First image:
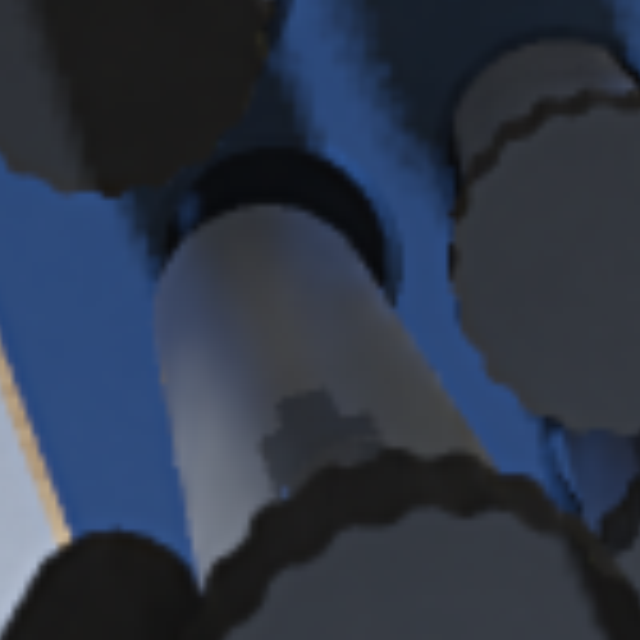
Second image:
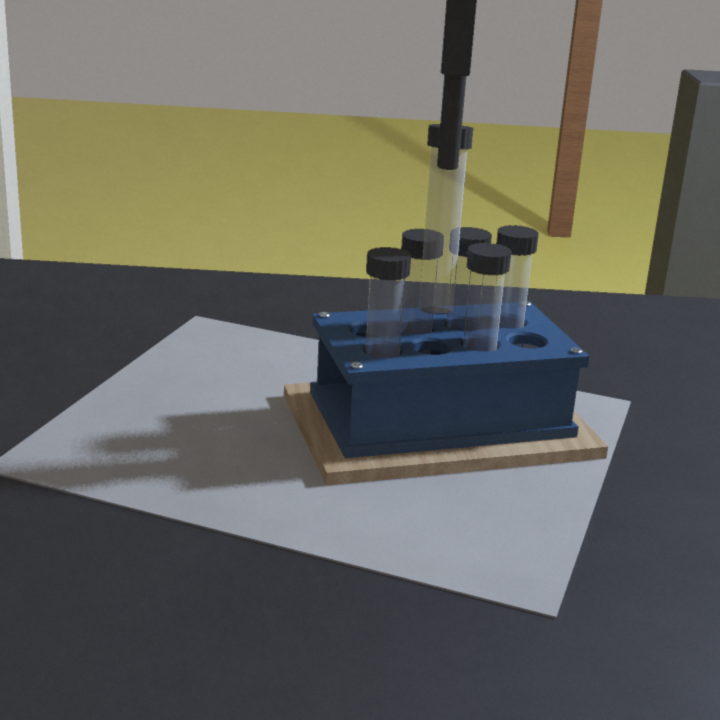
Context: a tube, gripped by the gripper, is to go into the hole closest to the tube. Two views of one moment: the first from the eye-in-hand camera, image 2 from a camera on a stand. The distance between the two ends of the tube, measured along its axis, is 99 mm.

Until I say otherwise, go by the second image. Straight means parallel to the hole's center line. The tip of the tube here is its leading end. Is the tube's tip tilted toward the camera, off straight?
Yes.
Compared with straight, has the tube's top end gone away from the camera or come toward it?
Away
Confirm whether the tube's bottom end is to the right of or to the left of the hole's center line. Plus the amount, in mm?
right, 0.4 mm
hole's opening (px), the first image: (274, 262)
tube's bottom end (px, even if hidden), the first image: (263, 314)
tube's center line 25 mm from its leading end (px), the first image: (291, 384)
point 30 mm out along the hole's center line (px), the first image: (257, 332)
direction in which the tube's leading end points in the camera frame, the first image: [-0.13, 0.02, 0.99]
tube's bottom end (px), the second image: (435, 310)
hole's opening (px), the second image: (432, 346)
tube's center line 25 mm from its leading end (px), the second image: (439, 265)
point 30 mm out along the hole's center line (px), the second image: (436, 295)
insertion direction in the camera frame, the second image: [-0.05, 0.91, 0.41]
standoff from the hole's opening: 21.2 mm
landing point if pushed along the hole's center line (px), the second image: (432, 346)
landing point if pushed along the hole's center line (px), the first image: (274, 266)
